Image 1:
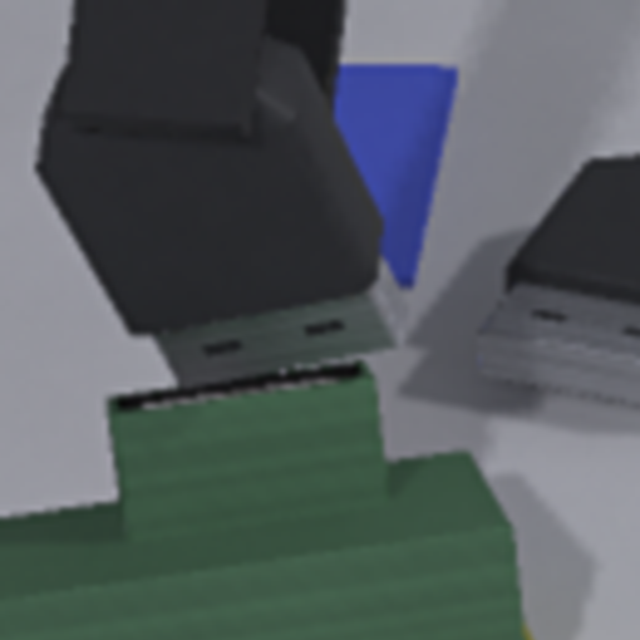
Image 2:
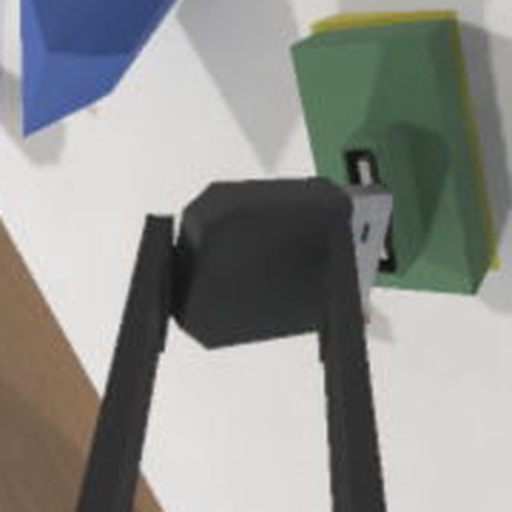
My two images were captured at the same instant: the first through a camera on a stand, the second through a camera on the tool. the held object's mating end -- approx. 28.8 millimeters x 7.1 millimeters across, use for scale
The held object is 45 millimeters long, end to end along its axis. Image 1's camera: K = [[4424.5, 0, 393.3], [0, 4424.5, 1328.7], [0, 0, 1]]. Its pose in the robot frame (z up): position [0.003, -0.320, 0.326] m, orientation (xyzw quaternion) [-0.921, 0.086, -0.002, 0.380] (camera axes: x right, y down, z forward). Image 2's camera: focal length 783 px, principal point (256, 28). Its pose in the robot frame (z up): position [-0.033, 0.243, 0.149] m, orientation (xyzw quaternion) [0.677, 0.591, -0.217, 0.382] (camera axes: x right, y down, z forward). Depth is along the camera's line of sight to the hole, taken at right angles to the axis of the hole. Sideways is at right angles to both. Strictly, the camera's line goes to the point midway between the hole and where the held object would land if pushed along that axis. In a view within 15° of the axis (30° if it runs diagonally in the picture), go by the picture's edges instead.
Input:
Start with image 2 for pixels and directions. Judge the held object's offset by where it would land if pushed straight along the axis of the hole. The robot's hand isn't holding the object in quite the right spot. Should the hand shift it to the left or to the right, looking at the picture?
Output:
It should shift it to the left.
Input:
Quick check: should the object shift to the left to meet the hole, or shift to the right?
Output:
It should shift to the left.
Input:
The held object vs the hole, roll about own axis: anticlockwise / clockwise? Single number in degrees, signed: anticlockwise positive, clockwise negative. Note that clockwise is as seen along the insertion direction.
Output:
-19
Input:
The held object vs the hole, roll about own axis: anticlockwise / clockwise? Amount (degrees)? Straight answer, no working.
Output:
Clockwise, 19°
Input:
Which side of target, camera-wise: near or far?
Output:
Far.
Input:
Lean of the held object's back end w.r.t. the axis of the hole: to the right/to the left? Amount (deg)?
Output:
Left, 33°
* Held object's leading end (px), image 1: (293, 347)
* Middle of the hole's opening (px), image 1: (239, 387)
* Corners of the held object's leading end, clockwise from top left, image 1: (182, 346), (410, 301), (405, 348), (177, 392)
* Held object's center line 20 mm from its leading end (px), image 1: (230, 230)
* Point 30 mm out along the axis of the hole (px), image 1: (206, 129)
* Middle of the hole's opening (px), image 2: (371, 211)
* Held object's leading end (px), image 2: (370, 248)
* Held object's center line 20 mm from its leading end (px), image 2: (293, 256)
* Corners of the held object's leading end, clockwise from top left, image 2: (375, 181), (395, 196), (365, 315), (347, 297)
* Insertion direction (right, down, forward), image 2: [0.50, -0.24, 0.83]
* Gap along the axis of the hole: 4 mm
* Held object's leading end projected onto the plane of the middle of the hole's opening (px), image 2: (376, 240)
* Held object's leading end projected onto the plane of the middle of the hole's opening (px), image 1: (296, 378)
